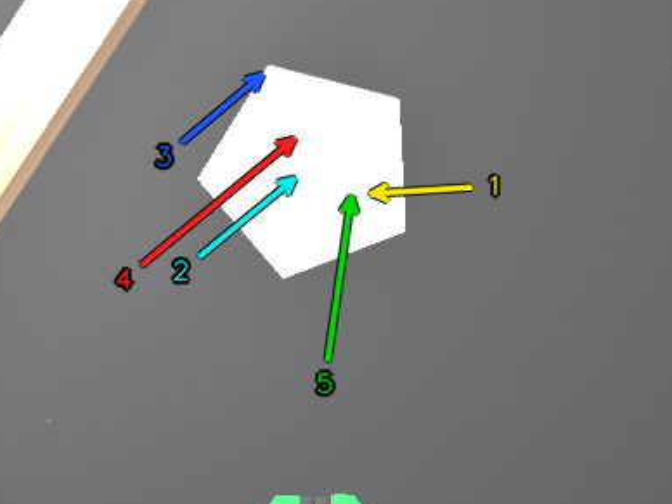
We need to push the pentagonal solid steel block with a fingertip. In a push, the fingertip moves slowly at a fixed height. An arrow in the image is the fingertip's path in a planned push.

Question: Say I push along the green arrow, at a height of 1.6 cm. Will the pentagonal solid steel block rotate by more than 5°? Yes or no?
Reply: Yes
